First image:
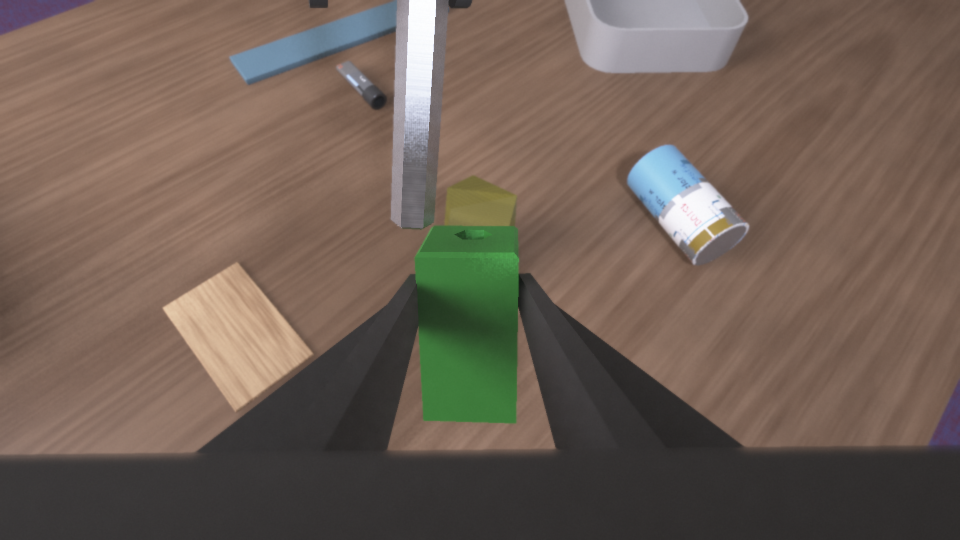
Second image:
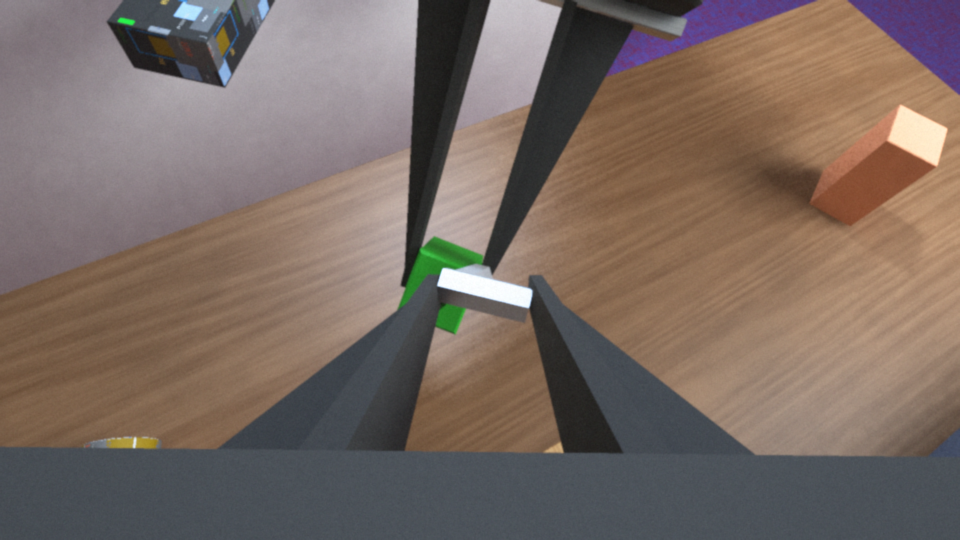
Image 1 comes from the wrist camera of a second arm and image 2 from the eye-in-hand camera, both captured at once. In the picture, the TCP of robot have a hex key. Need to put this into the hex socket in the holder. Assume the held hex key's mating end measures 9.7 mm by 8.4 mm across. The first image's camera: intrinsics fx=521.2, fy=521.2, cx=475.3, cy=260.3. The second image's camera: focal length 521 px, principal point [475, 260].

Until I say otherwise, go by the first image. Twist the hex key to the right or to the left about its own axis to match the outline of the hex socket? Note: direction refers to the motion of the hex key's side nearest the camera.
left
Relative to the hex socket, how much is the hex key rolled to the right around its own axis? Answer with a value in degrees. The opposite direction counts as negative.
9
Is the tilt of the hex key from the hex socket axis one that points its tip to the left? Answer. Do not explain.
yes
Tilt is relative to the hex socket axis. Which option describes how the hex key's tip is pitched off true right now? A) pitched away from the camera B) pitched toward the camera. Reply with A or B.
A
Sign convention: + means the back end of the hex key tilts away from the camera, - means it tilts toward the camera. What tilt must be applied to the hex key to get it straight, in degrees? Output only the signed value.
+6
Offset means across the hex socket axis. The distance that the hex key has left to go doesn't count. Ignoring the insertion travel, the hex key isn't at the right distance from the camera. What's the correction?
Move it farther from the camera.
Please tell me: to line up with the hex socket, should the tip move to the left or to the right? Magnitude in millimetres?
right, 14.6 mm
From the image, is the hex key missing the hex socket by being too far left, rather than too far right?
Yes
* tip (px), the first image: [412, 223]
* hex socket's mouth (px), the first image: [473, 234]
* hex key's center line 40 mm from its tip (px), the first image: [421, 31]
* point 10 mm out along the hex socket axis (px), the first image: [472, 196]
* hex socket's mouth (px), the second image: [433, 300]
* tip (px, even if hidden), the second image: [480, 276]
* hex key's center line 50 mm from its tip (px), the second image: [460, 287]
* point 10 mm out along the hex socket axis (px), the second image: [430, 306]
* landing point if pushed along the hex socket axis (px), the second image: [480, 273]
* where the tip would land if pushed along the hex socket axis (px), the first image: [414, 253]
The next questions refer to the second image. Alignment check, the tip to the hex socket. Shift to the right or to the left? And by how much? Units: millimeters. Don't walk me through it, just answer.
left, 17.6 mm
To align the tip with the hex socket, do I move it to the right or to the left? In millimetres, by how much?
left, 17.6 mm
